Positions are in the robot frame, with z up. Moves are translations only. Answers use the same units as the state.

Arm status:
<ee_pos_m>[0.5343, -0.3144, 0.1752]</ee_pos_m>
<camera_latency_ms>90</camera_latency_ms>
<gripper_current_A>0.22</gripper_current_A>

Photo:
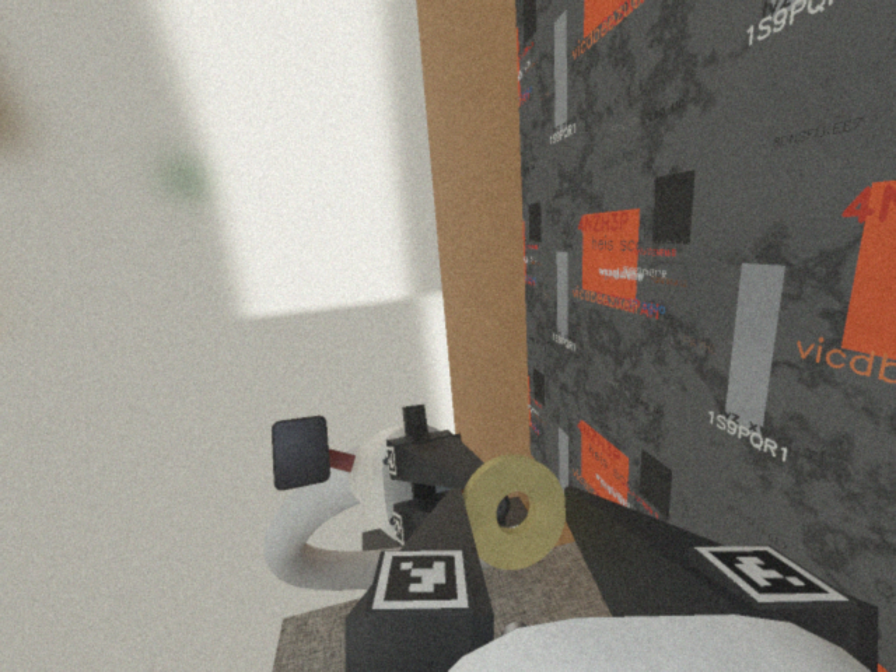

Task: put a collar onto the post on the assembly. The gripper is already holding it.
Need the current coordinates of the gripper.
[0.5343, -0.3144, 0.1752]

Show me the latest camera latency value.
90 ms
